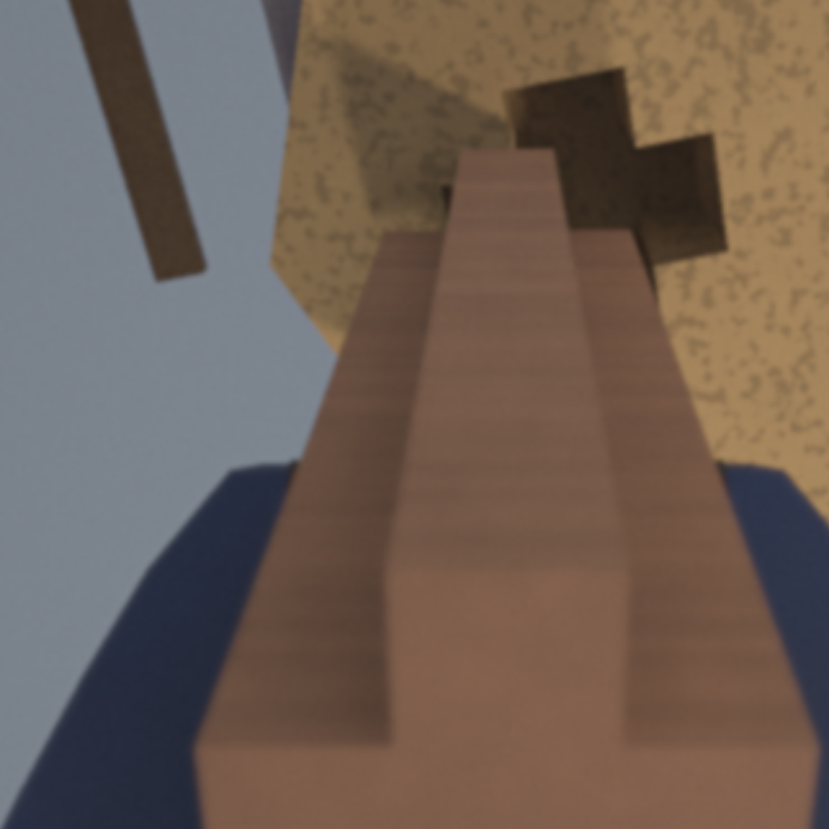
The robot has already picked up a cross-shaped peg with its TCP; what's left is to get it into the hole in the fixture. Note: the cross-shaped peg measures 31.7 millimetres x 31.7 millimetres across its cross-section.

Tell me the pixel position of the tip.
(507, 275)

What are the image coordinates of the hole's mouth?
(586, 219)

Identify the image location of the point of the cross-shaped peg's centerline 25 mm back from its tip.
(507, 329)

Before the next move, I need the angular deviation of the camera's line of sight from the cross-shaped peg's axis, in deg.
14.2°

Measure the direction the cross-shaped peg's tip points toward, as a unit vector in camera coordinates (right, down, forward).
[0.00, -0.44, 0.90]

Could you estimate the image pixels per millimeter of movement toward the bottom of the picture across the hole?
7.6

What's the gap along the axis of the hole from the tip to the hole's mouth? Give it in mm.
Unclear from nearly end-on: probably 0 to 15 mm. A look from the side would settle it.

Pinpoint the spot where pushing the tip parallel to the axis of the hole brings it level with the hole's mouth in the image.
(507, 265)

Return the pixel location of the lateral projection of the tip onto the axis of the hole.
(588, 228)

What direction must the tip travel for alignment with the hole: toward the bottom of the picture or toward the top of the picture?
up

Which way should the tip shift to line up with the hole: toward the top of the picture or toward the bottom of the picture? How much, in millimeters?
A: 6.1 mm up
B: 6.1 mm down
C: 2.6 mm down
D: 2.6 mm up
A

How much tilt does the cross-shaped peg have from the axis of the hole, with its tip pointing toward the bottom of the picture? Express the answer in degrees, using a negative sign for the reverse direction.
0.0

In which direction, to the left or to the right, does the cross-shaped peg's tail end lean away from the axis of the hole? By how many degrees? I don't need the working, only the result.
0.0°

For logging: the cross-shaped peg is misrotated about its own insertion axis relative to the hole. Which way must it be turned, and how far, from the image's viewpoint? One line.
counterclockwise 11.0 degrees

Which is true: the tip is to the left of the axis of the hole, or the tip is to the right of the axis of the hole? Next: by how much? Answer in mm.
left, 10.4 mm

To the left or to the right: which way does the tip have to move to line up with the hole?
right
